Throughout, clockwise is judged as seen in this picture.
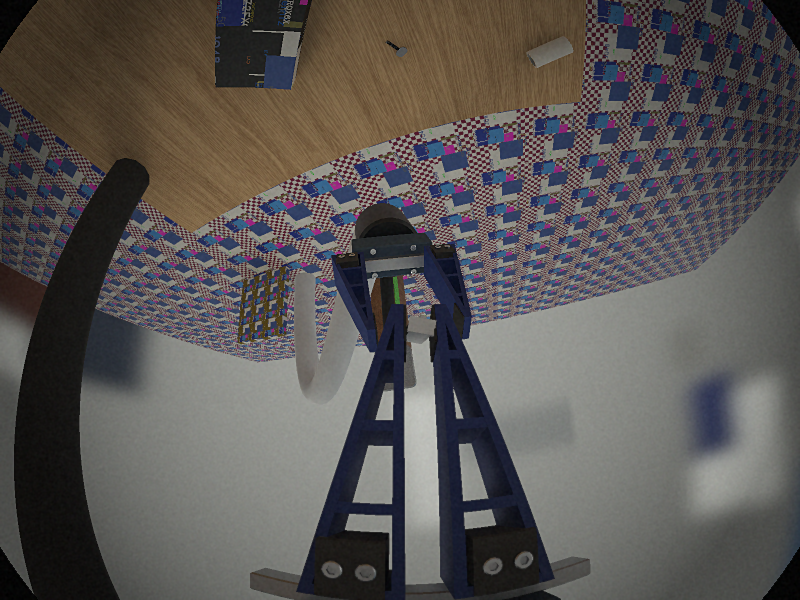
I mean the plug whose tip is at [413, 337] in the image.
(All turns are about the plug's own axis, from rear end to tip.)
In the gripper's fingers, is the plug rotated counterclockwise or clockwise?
clockwise
